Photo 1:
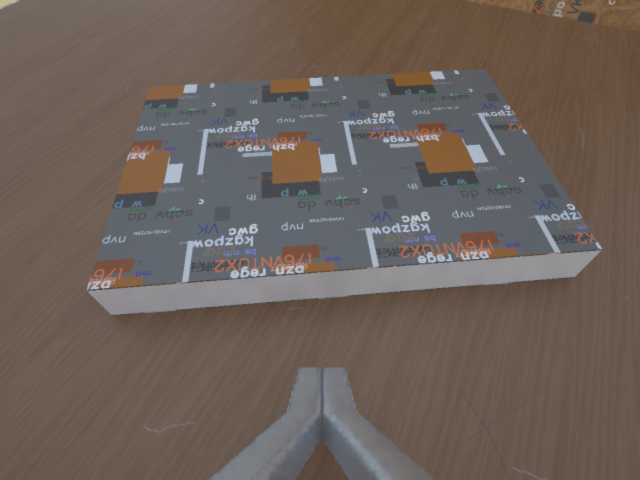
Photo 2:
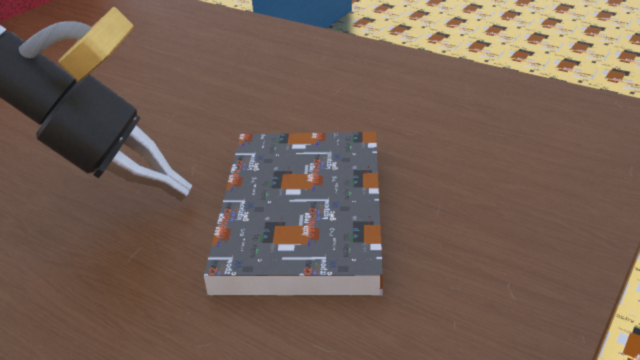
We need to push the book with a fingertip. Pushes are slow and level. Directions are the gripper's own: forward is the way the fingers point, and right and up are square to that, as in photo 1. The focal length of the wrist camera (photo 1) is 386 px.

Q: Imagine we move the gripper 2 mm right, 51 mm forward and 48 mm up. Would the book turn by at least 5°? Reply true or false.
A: false

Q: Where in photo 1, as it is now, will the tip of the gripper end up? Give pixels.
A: (326, 228)

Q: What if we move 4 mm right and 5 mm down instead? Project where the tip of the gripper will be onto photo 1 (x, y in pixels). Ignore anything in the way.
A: (333, 394)

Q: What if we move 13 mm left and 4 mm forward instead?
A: (285, 376)
